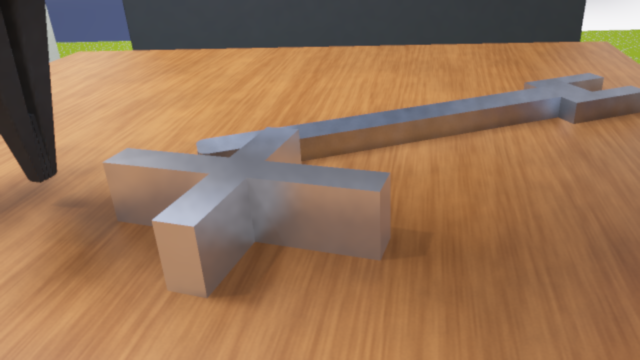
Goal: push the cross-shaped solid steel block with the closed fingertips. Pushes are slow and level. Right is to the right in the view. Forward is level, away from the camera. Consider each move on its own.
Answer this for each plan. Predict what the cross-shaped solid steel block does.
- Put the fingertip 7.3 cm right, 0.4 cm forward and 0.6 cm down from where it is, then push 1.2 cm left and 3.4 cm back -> It slides, and turns counterclockwise by about 25° (seen from above).
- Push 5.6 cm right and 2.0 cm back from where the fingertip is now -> It slides along with almost no turn.
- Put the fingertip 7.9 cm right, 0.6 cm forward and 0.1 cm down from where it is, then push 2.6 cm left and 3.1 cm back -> It slides, and turns counterclockwise by about 20° (seen from above).
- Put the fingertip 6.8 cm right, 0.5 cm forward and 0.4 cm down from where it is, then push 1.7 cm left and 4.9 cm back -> It slides, and turns counterclockwise by about 35° (seen from above).
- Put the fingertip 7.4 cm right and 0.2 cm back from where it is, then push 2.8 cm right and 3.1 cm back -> It slides along with almost no turn.
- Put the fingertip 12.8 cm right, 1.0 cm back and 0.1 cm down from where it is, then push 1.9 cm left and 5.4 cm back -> It slides, and turns clockwise by about 30° (seen from above).
